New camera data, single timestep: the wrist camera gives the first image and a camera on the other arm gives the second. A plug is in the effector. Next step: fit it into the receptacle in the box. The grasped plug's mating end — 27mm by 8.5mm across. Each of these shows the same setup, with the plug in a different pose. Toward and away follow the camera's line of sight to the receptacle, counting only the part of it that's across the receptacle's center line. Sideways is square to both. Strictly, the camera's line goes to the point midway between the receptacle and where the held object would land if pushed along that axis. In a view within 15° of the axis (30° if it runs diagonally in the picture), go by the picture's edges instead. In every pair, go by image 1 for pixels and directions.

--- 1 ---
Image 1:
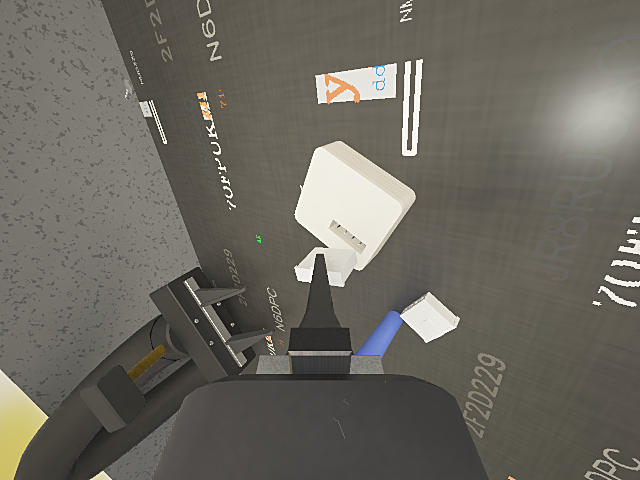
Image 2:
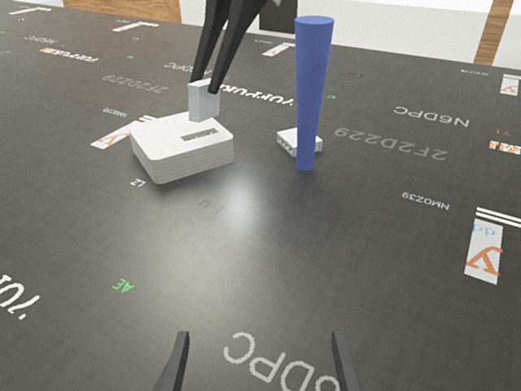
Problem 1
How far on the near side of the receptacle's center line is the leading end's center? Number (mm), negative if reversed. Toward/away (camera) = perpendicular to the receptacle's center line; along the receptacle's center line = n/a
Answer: -3
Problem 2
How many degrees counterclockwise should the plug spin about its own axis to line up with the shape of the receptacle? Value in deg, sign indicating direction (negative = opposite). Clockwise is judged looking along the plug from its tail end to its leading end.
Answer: -35
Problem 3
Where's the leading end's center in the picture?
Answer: (336, 254)

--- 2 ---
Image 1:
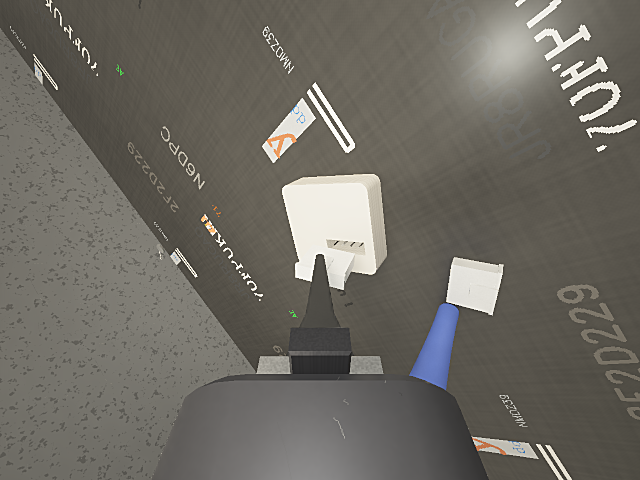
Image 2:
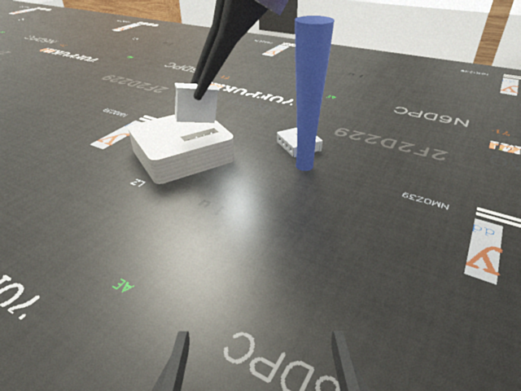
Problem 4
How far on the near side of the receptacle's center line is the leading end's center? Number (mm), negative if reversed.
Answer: -1
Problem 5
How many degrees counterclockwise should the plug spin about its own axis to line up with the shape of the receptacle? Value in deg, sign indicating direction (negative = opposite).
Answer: 13
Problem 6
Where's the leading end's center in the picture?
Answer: (333, 254)

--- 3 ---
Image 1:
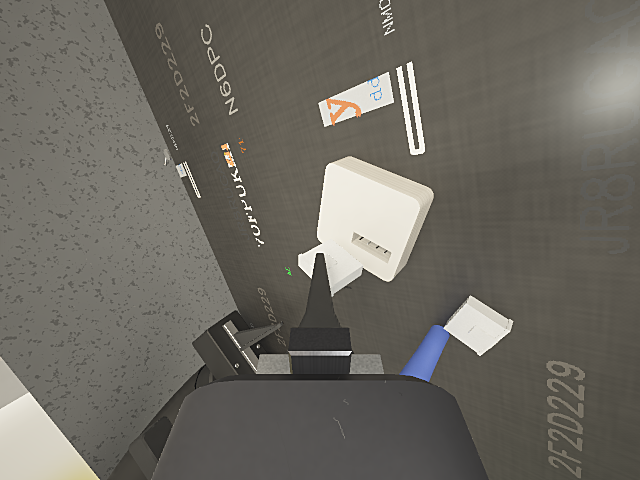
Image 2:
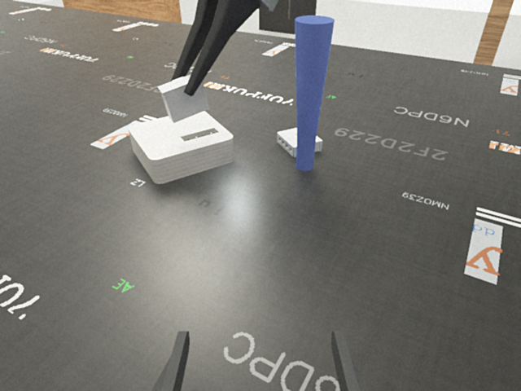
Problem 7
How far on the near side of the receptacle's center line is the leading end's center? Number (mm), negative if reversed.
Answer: -3
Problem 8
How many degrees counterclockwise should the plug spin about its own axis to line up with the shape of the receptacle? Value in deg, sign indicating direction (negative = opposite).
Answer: 1
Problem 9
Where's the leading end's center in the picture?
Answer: (346, 256)

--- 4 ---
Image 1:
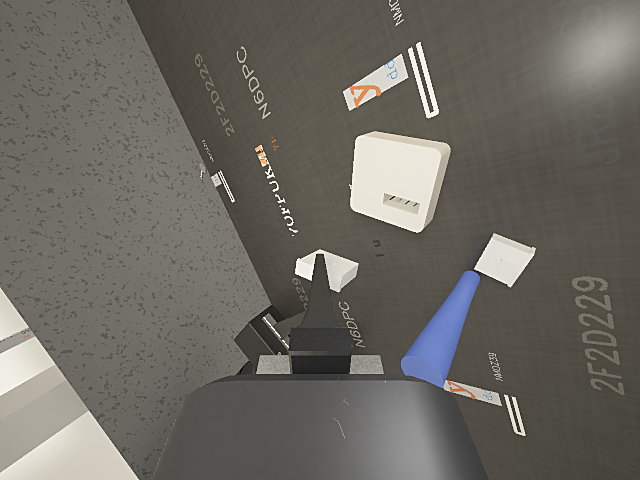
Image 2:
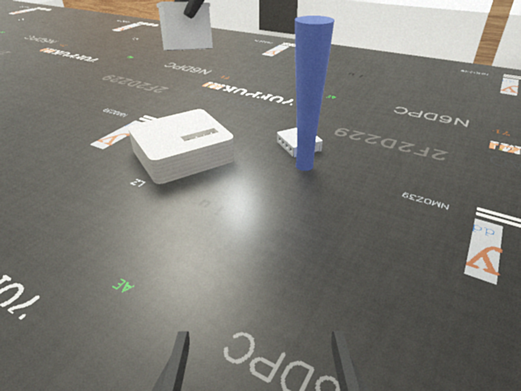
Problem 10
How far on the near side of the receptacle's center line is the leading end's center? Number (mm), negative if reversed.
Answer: -20
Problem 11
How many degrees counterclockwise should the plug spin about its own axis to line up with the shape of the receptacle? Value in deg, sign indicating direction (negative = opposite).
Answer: -1
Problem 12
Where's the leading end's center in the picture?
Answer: (337, 262)

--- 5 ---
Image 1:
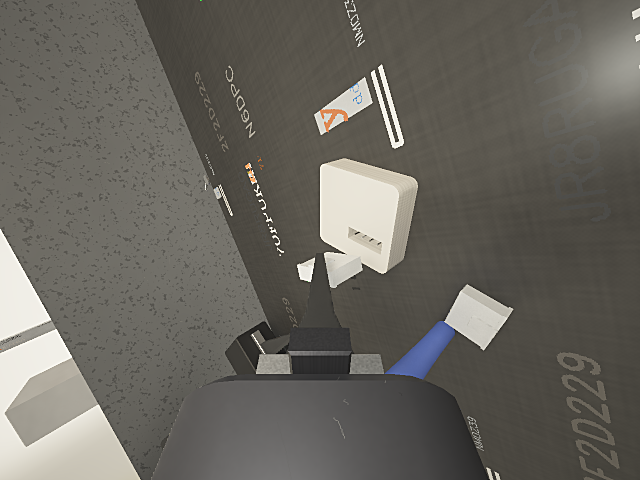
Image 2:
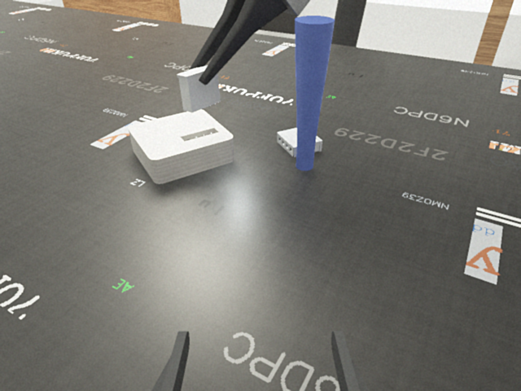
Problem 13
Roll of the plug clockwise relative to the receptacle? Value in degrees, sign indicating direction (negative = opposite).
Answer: -20
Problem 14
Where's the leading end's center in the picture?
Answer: (344, 260)

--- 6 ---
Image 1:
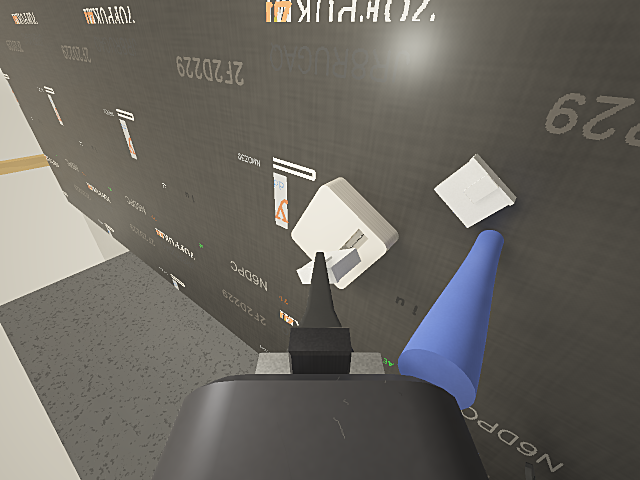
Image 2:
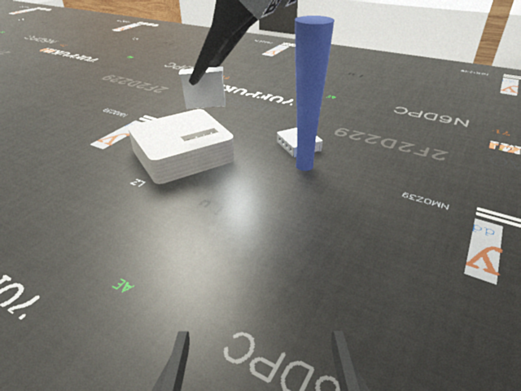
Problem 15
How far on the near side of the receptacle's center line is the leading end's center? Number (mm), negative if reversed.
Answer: 7
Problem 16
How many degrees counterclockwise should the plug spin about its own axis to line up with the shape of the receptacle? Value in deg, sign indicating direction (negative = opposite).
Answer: 28
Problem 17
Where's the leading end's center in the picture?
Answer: (341, 256)
